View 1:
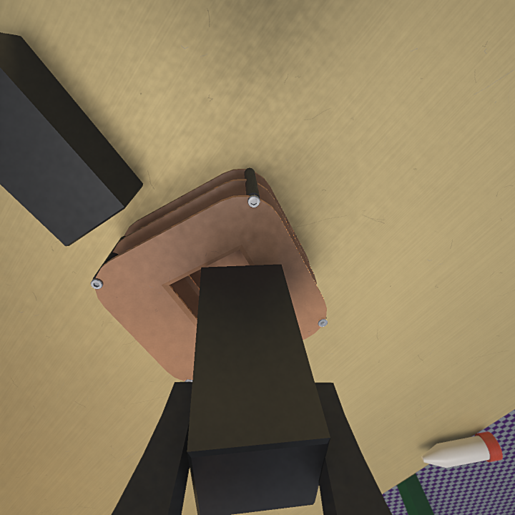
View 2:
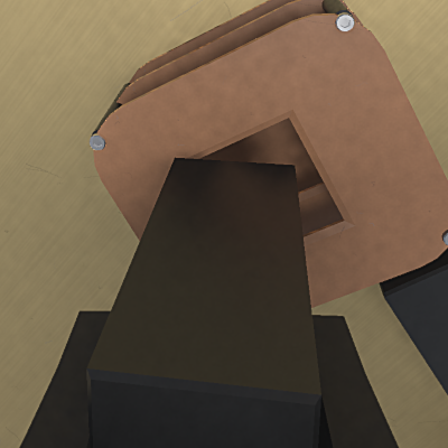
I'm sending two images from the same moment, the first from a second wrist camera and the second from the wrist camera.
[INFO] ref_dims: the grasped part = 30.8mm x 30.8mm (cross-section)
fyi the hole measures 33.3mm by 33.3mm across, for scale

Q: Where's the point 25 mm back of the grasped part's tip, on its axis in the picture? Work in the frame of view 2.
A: [225, 274]

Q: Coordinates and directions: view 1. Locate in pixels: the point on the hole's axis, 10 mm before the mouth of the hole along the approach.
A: [224, 313]

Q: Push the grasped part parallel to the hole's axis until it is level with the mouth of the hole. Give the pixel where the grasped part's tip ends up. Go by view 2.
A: [233, 207]

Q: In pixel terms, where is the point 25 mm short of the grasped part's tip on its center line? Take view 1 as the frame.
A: [246, 341]

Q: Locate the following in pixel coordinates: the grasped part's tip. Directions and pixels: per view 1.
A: [241, 295]

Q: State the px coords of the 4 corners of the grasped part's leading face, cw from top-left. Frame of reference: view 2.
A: [178, 159], [291, 166], [286, 269], [178, 260]

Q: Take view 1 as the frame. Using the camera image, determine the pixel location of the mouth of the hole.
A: [224, 298]

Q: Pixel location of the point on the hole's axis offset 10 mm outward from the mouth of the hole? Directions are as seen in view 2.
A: [261, 218]

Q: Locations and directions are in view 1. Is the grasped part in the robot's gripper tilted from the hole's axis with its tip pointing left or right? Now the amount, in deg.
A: 2° left

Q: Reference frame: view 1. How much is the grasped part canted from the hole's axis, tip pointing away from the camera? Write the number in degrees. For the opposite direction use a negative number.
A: -4

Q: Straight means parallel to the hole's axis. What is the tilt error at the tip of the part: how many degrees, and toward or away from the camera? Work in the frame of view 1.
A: 4° toward the camera

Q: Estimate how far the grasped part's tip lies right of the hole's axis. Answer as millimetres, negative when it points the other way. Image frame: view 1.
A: 7

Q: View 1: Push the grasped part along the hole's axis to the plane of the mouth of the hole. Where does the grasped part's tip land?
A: [241, 290]

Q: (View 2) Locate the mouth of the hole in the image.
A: [260, 196]

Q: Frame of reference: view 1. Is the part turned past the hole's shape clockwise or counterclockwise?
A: clockwise

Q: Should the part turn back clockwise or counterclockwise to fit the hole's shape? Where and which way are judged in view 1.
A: counterclockwise

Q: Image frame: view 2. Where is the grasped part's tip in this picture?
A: [232, 214]

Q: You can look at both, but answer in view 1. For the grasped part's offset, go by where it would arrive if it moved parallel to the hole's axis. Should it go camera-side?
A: No.

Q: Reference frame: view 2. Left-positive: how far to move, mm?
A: -7 mm

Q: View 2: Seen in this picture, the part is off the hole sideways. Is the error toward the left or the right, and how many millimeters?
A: Toward the left, 7 mm
